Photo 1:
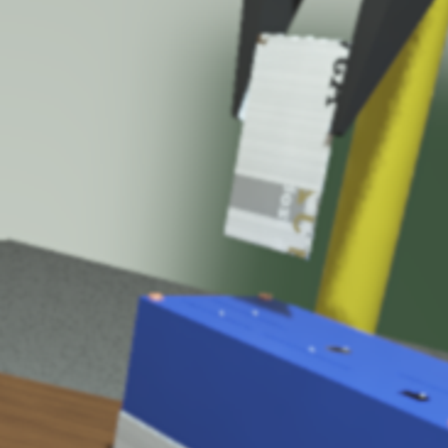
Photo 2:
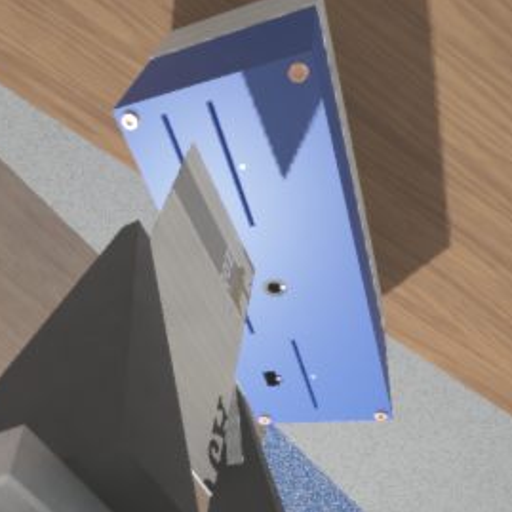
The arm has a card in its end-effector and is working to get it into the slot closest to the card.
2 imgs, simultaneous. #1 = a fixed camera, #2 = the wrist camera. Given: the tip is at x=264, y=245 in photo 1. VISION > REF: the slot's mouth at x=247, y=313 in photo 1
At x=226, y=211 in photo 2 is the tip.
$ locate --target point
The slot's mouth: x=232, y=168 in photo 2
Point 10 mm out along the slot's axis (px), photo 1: x=251, y=291
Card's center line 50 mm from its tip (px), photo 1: x=286, y=128
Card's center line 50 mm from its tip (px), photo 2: x=195, y=315
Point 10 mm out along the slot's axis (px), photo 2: x=228, y=182
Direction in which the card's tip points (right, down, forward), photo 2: [0.21, -0.64, 0.74]
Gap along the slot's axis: 30.5 mm
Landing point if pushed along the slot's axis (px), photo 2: x=238, y=166
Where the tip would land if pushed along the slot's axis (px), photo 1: x=251, y=313

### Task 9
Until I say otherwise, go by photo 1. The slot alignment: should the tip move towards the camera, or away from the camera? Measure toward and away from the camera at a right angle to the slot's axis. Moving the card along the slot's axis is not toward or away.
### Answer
Towards

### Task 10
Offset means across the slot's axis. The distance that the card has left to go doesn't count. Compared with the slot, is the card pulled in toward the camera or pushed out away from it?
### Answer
Pushed out

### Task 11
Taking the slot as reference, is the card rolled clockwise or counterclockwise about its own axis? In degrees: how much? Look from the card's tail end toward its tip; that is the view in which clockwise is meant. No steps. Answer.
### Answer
Counterclockwise, 4 degrees

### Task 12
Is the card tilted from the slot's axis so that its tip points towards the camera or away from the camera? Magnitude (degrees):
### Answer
0 degrees

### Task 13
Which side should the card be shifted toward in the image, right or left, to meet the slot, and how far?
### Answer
Left, 1.8 mm

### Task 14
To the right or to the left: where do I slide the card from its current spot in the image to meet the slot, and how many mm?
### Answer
To the left, 1.8 mm

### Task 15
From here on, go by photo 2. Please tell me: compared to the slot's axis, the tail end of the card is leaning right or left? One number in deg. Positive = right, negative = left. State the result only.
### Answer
0
